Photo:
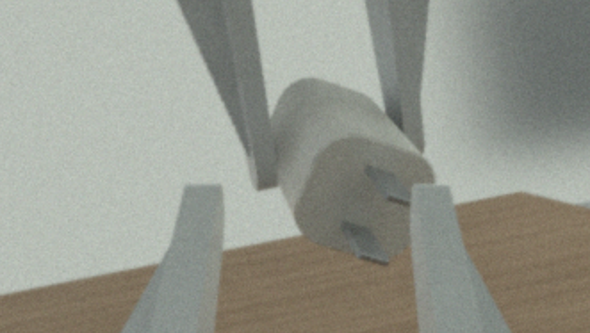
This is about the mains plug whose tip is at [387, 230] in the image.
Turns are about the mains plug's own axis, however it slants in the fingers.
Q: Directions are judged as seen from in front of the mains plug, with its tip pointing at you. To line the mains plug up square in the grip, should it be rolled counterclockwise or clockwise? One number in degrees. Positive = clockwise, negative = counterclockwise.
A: -29
